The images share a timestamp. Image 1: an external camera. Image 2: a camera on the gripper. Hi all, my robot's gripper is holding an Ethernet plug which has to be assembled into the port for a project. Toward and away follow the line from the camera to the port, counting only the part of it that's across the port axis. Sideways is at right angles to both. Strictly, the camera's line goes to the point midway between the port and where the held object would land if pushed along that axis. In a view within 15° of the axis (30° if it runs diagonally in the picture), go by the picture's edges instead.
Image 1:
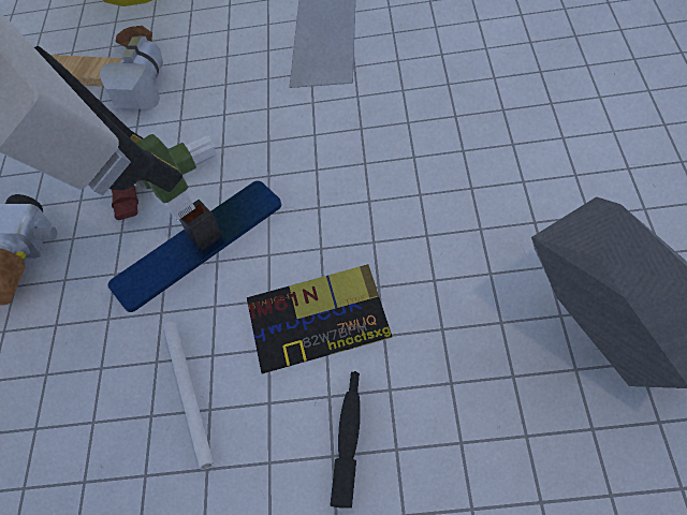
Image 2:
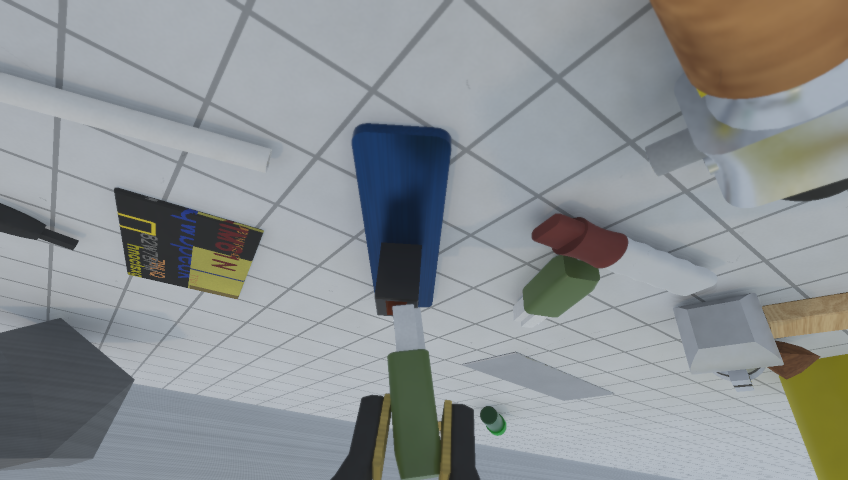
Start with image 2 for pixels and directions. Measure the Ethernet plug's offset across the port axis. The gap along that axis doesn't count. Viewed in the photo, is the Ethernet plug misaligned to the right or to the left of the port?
Right
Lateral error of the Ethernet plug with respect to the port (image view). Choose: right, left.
Right
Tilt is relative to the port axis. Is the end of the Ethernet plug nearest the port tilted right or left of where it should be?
left
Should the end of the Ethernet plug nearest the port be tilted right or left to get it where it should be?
right
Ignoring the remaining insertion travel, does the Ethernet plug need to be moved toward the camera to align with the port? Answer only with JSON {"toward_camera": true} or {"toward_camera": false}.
{"toward_camera": false}
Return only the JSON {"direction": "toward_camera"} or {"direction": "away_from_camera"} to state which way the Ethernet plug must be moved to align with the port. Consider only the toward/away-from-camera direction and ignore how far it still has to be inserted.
{"direction": "away_from_camera"}
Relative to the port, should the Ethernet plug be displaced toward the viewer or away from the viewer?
Away from the viewer
